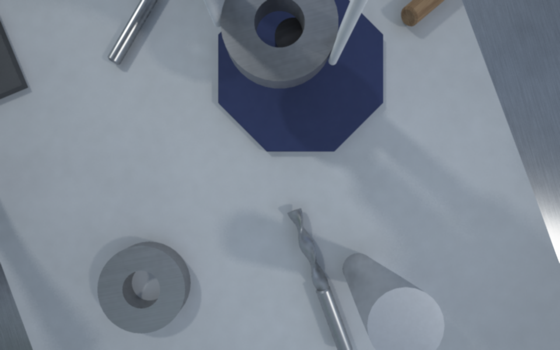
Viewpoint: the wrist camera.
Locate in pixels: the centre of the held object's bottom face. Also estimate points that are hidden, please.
(279, 34)

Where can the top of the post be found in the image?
(293, 36)

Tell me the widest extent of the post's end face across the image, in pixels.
37 px

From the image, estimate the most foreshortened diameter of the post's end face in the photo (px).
37 px

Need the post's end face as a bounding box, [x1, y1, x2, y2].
[274, 17, 311, 54]

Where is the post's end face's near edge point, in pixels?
(292, 54)

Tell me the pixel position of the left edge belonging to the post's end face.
(274, 35)

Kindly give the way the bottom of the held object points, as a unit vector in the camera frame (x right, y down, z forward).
[0.00, 0.00, 1.00]

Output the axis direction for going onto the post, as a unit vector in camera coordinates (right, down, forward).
[0.00, 0.00, 1.00]

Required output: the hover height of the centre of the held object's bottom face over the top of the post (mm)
2 mm

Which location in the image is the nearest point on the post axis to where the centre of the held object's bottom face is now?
(293, 33)

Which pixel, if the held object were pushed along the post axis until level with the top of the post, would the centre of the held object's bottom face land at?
(279, 36)

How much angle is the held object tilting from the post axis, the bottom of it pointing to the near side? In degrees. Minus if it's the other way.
0

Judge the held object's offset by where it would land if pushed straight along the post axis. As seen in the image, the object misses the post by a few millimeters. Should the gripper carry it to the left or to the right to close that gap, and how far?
To the right, 7 mm

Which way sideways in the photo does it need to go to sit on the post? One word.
right
